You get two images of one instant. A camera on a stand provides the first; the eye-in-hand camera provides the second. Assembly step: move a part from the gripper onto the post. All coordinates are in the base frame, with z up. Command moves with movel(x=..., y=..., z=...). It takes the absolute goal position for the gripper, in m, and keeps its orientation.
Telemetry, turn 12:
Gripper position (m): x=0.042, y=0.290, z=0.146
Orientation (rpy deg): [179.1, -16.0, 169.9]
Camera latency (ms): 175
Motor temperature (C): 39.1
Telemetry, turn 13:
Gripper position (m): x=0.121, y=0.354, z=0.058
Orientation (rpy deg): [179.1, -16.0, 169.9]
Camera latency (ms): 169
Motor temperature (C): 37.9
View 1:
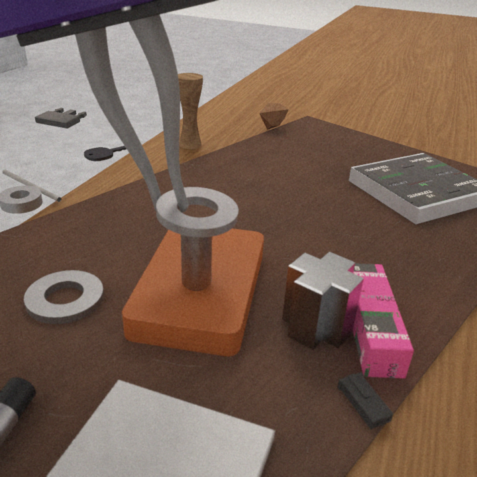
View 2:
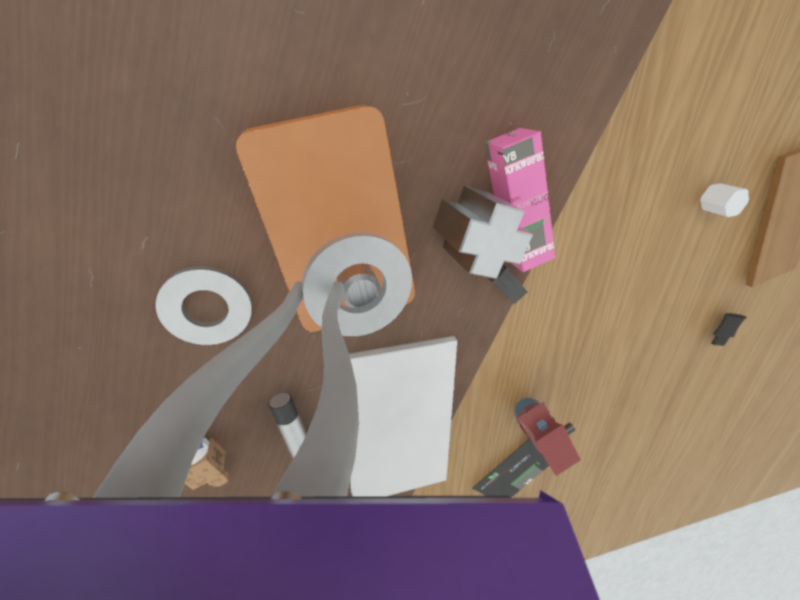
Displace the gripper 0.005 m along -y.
movel(x=0.121, y=0.349, z=0.058)
